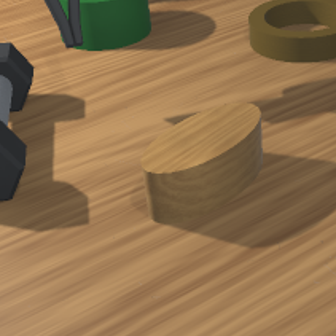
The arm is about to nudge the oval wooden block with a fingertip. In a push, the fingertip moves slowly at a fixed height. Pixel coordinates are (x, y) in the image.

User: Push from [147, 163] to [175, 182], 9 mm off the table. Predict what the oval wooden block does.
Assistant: It slides, and turns counterclockwise by about 20° (seen from above).
